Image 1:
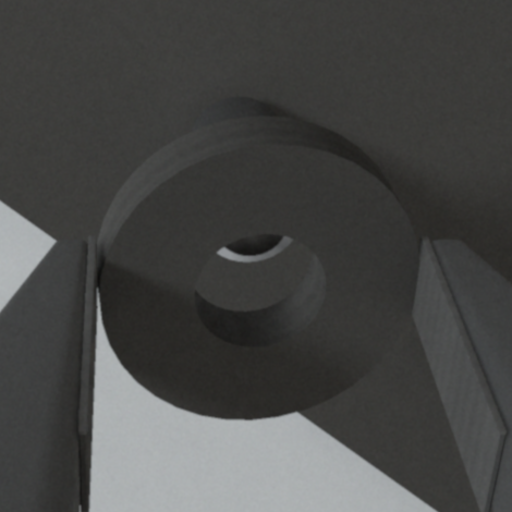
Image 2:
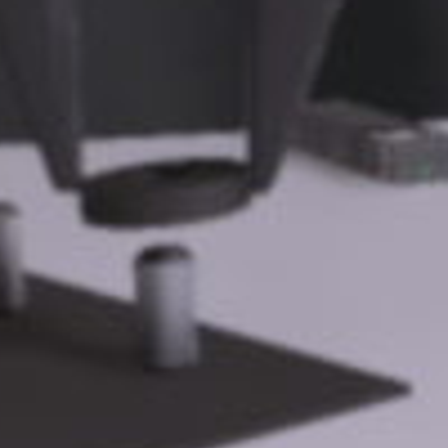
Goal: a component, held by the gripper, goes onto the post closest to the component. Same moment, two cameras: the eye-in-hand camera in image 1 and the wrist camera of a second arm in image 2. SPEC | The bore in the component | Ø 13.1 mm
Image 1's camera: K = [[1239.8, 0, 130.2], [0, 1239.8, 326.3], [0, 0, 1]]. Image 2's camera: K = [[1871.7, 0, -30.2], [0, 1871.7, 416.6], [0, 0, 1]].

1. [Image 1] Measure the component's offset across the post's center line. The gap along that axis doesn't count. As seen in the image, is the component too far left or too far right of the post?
Too far left

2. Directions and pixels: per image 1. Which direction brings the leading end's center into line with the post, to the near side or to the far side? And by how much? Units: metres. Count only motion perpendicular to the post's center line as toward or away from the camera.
Far side, 0.0002 m

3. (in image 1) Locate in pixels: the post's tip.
(251, 225)

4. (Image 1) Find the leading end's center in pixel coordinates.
(249, 257)

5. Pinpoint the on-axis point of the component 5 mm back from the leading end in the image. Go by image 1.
(257, 283)

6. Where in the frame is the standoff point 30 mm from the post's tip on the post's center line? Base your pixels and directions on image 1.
(278, 392)

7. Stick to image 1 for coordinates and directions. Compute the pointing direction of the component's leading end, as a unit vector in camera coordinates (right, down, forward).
[-0.08, -0.55, 0.83]

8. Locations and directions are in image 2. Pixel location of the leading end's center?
(166, 210)

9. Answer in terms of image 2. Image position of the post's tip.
(163, 248)

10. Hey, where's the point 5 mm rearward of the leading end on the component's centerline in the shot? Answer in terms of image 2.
(163, 183)

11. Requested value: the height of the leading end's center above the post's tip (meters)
0.0070 m

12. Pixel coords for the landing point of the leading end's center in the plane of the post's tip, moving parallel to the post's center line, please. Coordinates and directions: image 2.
(167, 248)

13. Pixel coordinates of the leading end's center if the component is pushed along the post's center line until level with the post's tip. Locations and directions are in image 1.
(244, 224)
